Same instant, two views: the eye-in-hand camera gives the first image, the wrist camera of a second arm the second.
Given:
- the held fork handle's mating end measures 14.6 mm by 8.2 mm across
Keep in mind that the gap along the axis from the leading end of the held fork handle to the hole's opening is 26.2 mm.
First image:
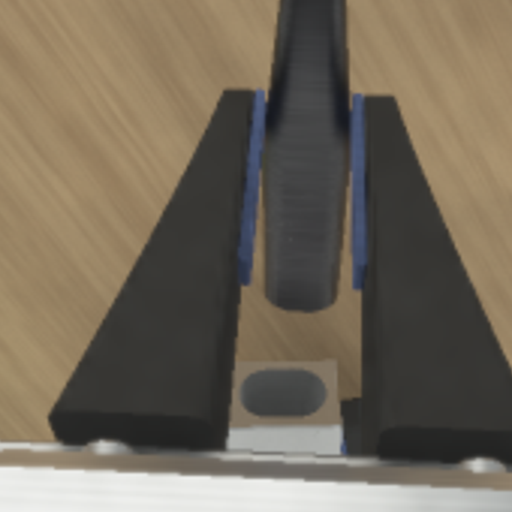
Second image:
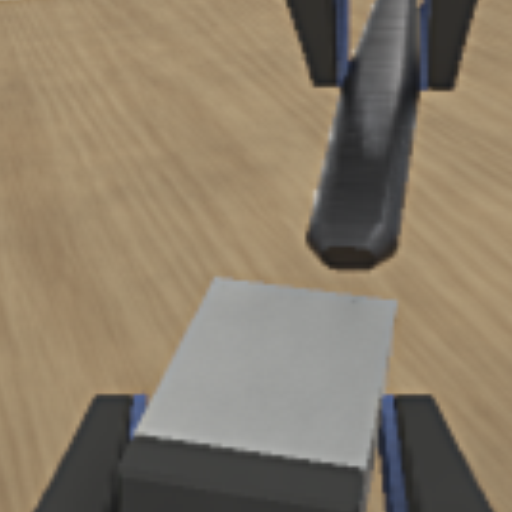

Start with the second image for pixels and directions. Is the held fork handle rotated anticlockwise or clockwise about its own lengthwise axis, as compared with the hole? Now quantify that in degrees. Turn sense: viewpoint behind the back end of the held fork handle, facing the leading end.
clockwise, 4°
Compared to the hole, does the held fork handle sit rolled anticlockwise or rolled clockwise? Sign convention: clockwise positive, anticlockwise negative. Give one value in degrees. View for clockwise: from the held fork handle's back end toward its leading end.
+4
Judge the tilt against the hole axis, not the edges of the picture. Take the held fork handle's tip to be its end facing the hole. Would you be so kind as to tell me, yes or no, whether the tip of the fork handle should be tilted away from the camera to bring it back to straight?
No
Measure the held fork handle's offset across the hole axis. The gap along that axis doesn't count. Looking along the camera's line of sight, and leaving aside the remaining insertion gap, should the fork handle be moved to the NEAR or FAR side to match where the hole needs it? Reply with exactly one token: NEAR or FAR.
FAR
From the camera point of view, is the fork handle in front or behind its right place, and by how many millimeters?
In front, 1.0 mm
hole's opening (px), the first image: [282, 392]
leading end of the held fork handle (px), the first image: [300, 301]
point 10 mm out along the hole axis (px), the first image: [283, 358]
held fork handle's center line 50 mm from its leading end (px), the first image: [307, 134]
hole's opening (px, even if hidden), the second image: [301, 344]
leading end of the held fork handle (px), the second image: [348, 259]
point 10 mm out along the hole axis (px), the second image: [312, 309]
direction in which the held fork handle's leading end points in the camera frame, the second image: [-0.18, 0.71, -0.68]
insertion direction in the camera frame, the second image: [-0.19, 0.50, -0.85]
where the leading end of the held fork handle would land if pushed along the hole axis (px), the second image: [323, 344]
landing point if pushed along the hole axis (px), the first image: [297, 394]
